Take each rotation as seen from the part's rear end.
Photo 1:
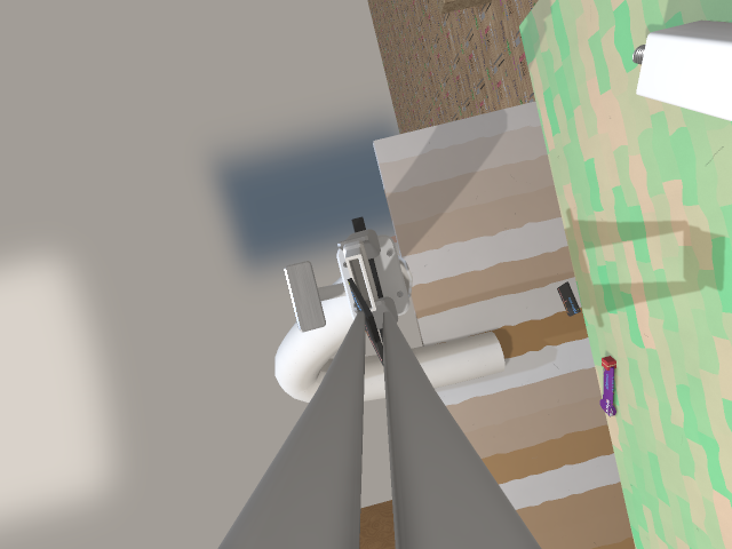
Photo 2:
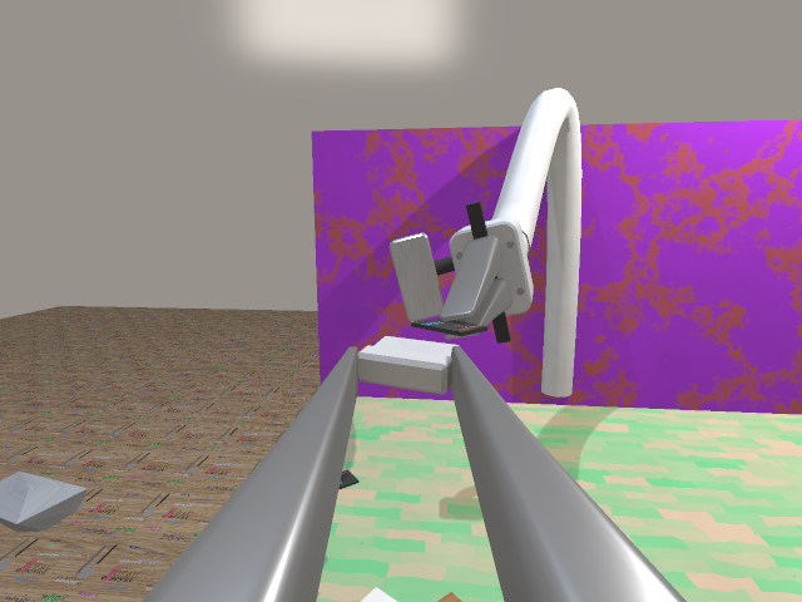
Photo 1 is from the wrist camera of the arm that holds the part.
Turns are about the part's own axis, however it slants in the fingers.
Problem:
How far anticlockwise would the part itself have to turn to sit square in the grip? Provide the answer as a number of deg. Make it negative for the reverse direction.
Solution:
-15
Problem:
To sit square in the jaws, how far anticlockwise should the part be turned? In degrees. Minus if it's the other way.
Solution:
-15
